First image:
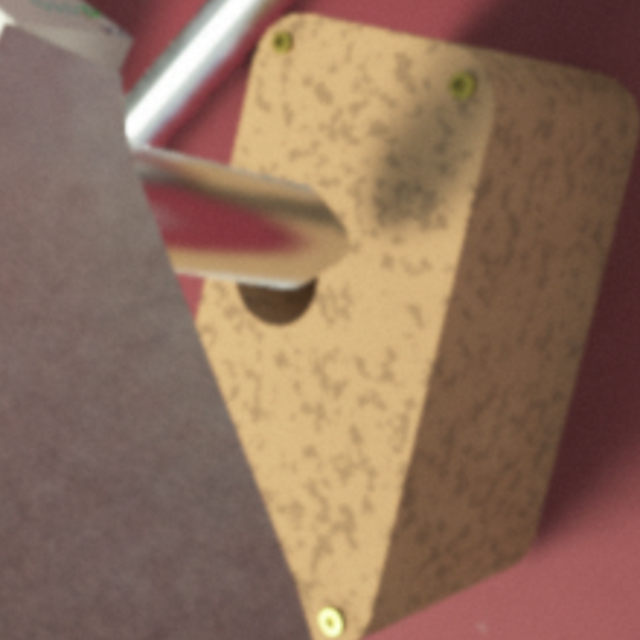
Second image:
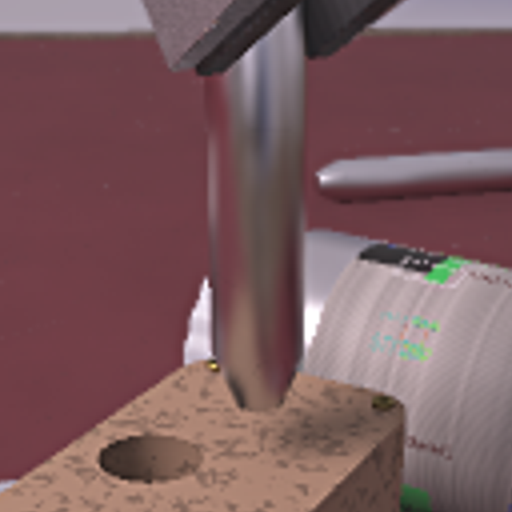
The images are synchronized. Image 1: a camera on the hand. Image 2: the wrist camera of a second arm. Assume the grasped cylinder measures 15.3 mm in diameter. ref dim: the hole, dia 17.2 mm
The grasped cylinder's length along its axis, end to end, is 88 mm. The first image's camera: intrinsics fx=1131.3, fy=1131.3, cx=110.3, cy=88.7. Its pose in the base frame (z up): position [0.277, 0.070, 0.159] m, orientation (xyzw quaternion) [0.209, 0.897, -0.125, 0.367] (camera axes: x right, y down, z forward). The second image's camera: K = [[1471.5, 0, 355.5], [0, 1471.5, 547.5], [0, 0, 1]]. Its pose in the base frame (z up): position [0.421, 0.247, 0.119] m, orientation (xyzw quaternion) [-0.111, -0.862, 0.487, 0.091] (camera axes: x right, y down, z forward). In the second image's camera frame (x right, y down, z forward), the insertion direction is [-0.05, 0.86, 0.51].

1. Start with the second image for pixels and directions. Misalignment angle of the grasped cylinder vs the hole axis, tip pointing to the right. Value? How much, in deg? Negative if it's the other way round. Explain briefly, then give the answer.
Tip at (259, 405)
50 mm back along its center line: (255, 83)
If it were straight, that would be at (264, 92)
The difference has a component of 7.6 px to the left
At about 6.79 px/mm, that's 7.6 / 6.79 = 1.1 mm
Its rear end leans asin(1.1 / 50) = 1° that way, so its tip points to the right
Answer: 1

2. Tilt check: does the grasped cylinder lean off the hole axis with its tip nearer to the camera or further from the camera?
Nearer

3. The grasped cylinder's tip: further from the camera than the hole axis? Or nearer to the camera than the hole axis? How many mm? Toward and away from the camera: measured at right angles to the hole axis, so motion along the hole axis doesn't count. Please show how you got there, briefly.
The second image: tip at (259, 405), hole at (151, 458)
The first image: tip at (328, 242), hole at (274, 273)
Let g be the gap along the axis, d the offset away from the second image's camera, and s the offset to the right in the second image
s ≈ 17.6 mm
In the second image it looks 8.3 mm out along the axis: 0.89 g + 0.46 d - 0.02 s = 8.3
In the first image it looks -4.1 mm across the axis (down is positive): -0.99 d - 0.12 s = -4.1
Solving: g = 8.7 mm, d = 2.0 mm
Answer: 2.0 mm further

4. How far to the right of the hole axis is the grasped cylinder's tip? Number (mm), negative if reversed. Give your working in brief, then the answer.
Tip at (259, 405), hole at (151, 458)
Gap along the axis ≈ 8.7 mm
Pushed straight in, it lands at (258, 452)
Its miss has a component of 107.7 px to the right
Scale that way ≈ 6.11 px/mm
Offset = 107.7 / 6.11 = 17.6 mm
Answer: 17.6

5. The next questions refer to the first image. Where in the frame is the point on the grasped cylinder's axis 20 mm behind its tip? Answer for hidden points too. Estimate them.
(239, 225)

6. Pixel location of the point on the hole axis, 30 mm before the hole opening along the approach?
(149, 282)

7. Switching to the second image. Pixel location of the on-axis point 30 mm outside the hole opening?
(146, 283)

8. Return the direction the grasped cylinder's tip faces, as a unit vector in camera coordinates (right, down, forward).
[-0.01, 0.92, 0.38]

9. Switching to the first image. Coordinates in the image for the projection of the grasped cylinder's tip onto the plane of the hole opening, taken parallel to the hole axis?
(361, 240)
